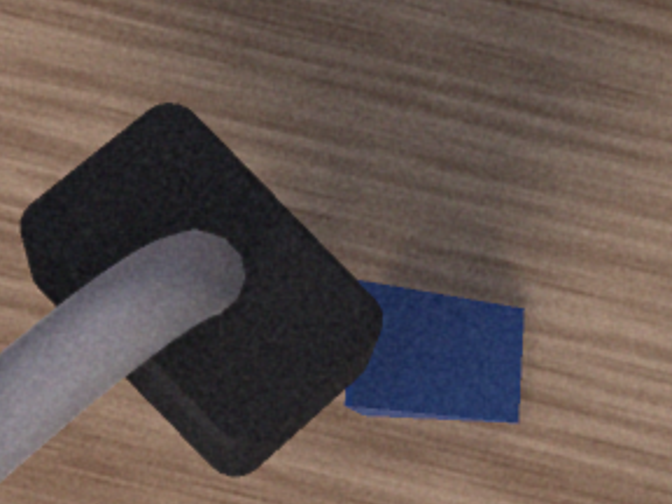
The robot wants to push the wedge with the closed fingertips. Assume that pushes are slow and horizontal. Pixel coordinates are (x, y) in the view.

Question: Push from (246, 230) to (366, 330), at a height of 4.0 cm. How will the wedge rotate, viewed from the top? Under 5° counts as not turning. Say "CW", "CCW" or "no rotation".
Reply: no rotation
